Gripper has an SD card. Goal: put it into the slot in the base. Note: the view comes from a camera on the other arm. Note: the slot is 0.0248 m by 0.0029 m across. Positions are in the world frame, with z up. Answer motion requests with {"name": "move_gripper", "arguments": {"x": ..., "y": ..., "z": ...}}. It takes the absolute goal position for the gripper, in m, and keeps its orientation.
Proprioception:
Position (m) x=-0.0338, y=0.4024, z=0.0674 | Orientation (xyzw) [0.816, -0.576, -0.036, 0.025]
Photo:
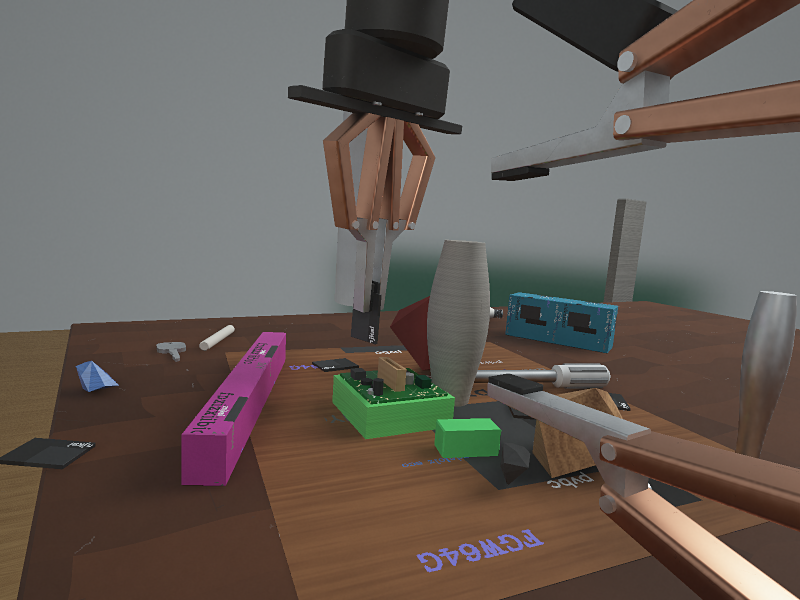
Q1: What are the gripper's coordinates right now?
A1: x=-0.0338, y=0.4024, z=0.0674
